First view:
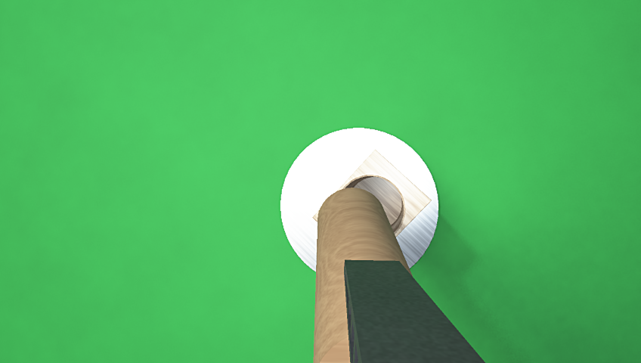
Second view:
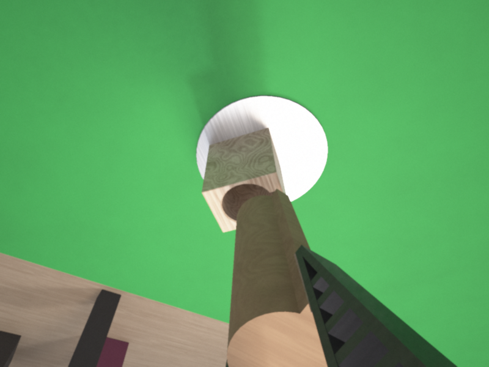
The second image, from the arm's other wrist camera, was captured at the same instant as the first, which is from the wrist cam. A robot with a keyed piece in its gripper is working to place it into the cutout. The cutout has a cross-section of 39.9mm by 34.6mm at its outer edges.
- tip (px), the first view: (351, 219)
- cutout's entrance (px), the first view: (370, 209)
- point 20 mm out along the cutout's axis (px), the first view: (367, 212)
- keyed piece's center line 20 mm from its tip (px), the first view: (354, 237)
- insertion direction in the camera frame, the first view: [0.19, 0.00, 0.98]
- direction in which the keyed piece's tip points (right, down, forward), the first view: [0.00, -0.30, 0.96]
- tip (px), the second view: (263, 220)
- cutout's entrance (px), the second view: (247, 205)
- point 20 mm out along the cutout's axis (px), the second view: (248, 226)
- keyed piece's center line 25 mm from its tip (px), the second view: (265, 239)
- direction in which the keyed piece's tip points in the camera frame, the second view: [0.00, -0.30, 0.96]
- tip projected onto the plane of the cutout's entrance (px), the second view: (261, 205)
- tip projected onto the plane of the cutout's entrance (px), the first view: (354, 217)

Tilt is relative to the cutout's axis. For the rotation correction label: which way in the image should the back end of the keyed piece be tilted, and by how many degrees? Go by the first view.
Left, 10°

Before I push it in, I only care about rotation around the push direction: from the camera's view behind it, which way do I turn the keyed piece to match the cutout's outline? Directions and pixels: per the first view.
Clockwise

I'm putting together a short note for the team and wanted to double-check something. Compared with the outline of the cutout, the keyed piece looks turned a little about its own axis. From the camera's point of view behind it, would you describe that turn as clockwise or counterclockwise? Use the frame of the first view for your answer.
Counterclockwise

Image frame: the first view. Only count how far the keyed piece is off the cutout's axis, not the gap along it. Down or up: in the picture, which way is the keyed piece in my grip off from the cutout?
down

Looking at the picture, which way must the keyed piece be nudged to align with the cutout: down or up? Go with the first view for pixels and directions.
Up

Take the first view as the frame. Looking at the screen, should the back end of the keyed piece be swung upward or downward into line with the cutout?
upward

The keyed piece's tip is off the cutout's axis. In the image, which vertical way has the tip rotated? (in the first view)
Up
